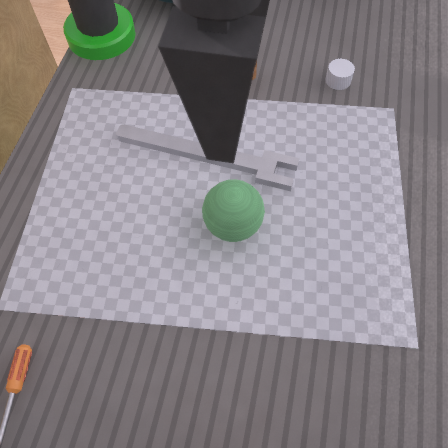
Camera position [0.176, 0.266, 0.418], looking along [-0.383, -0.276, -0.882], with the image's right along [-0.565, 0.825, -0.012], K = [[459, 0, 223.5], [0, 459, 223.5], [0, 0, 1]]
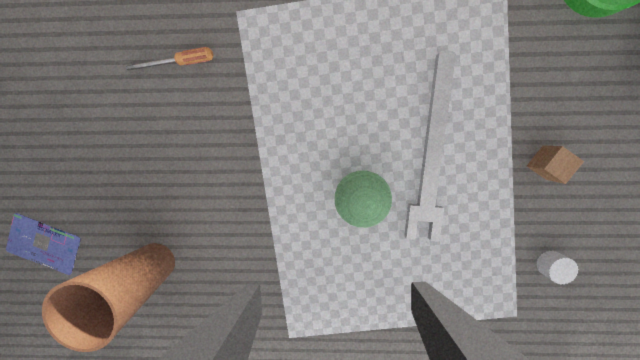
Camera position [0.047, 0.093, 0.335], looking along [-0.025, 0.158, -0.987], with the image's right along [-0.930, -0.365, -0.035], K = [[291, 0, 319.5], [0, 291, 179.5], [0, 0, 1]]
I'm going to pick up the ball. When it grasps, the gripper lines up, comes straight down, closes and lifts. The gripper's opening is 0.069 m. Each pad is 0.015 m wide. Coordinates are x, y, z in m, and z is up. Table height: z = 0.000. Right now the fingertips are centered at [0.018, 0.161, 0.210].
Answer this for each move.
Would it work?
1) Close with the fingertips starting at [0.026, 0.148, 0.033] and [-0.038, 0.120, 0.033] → Yes.
